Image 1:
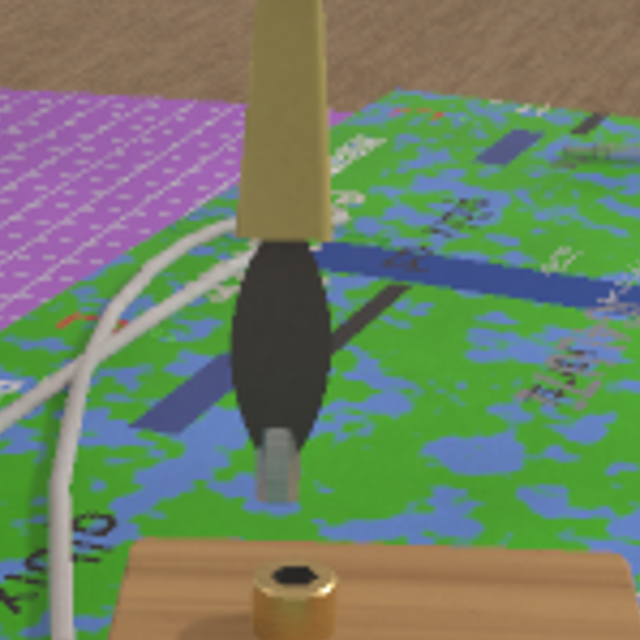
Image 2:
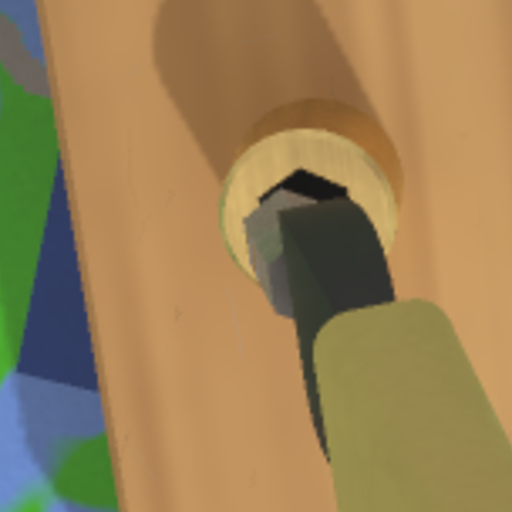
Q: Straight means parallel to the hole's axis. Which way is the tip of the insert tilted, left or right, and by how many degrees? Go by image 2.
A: Left, 13.8 degrees
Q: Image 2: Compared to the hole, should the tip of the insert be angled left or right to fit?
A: Right.
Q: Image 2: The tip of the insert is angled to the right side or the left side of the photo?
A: It is angled to the left side.
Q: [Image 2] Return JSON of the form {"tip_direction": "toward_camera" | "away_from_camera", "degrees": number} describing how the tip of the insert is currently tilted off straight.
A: {"tip_direction": "away_from_camera", "degrees": 5.6}
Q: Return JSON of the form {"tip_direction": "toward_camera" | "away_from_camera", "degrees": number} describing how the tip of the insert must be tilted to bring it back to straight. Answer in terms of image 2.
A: {"tip_direction": "toward_camera", "degrees": 5.6}
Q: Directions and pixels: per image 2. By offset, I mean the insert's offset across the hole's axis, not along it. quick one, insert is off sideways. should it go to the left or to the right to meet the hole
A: to the right
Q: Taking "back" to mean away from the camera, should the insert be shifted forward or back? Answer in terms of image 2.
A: back
